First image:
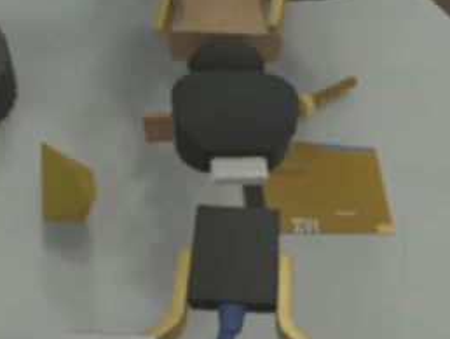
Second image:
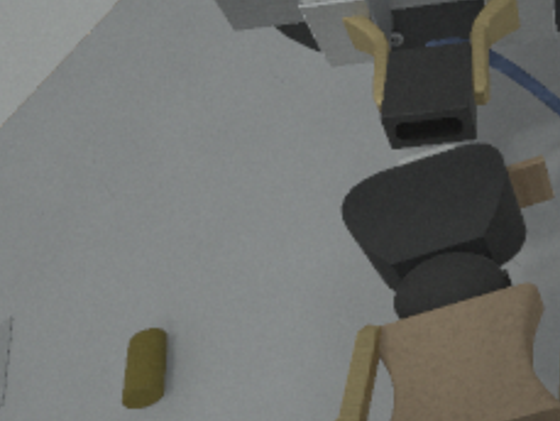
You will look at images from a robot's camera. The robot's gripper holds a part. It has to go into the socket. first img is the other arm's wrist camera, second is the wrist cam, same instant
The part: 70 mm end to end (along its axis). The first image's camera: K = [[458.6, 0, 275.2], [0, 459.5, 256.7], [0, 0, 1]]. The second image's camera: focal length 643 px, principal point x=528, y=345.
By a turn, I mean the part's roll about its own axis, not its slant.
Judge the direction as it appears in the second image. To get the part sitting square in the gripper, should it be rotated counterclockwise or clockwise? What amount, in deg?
Clockwise, 17°
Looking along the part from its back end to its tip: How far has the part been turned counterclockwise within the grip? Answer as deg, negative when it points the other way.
17
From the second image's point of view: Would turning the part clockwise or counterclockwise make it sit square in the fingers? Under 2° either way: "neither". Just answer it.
Clockwise
